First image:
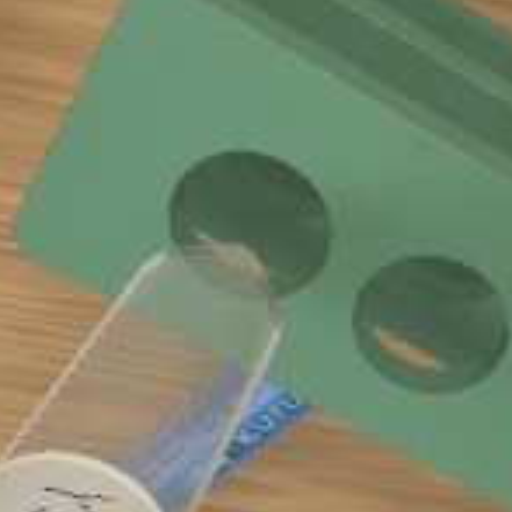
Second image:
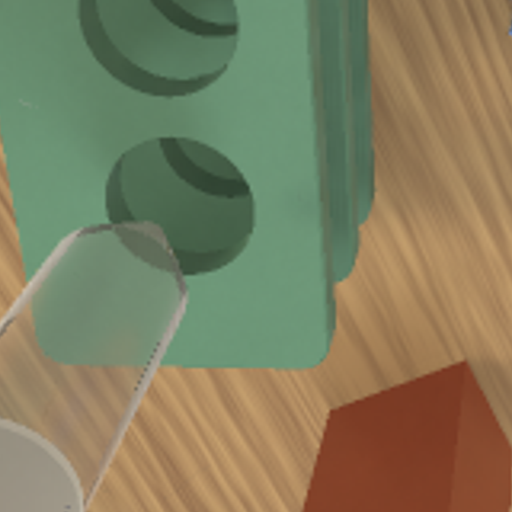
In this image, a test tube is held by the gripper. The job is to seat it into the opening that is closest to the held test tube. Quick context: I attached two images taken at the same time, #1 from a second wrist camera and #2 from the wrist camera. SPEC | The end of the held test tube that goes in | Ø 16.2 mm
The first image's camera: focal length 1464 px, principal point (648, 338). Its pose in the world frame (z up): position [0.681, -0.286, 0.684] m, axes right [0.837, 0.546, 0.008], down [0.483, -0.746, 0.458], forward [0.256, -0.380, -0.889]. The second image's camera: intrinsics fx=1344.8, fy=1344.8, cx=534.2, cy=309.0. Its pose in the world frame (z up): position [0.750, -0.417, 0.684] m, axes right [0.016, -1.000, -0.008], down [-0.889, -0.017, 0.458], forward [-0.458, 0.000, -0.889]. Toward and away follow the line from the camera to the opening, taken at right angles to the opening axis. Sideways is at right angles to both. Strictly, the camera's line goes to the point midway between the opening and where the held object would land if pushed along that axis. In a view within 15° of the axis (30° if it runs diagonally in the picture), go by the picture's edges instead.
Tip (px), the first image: (238, 259)
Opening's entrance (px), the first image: (250, 227)
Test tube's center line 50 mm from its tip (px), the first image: (91, 502)
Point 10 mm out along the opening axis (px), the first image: (230, 261)
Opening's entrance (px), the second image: (180, 207)
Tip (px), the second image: (148, 236)
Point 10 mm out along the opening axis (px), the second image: (161, 238)
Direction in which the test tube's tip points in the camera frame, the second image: [0.00, -0.46, 0.89]
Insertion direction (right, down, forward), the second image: [0.01, -0.46, 0.89]
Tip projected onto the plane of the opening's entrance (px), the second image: (170, 202)
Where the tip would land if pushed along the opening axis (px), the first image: (260, 222)
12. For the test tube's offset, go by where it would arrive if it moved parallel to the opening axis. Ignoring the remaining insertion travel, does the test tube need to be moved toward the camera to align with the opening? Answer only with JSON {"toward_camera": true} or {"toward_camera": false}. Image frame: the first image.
{"toward_camera": false}
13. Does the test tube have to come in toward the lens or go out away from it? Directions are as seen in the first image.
out
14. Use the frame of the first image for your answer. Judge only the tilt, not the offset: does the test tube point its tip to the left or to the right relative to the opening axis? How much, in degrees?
0 degrees
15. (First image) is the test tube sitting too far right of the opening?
yes
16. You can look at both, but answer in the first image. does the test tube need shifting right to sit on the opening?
no
